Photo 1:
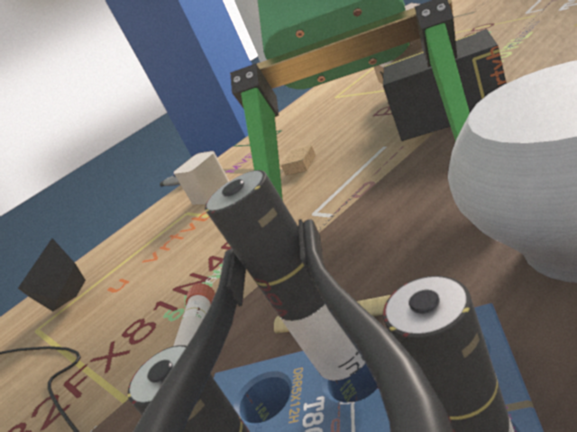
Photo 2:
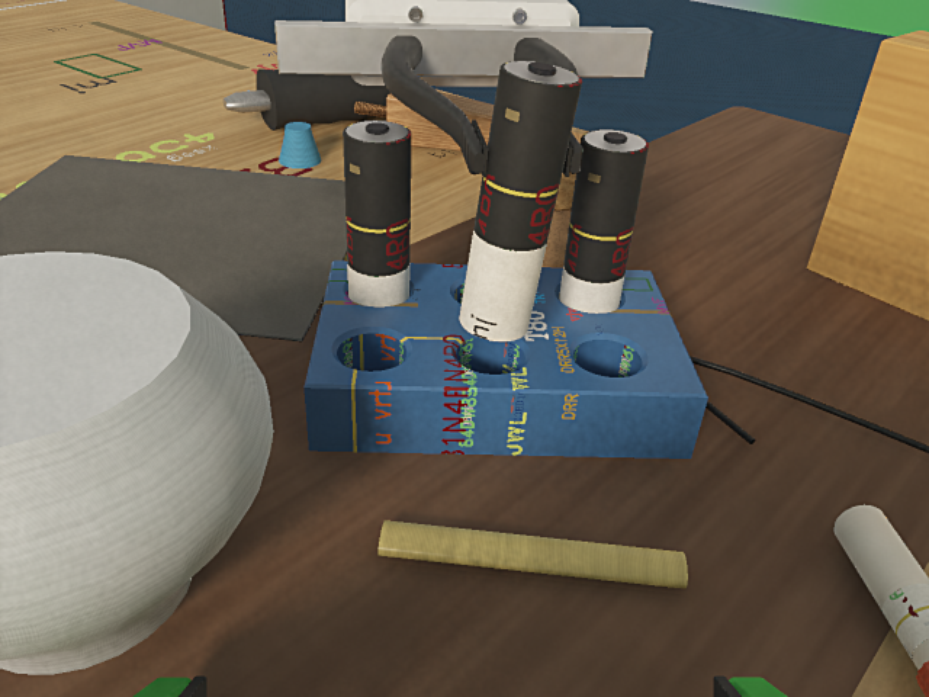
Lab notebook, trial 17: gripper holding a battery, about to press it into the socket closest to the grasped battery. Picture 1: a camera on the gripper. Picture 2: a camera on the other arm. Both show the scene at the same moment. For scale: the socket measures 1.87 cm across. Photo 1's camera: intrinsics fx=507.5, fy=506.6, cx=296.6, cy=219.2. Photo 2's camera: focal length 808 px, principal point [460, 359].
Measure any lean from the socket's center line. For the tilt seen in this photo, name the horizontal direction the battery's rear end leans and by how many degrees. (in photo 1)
Left, 5°
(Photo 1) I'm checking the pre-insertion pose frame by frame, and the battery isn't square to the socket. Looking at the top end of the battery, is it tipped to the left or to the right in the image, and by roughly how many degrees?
To the left, about 5°
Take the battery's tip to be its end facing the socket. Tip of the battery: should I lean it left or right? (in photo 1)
Left.
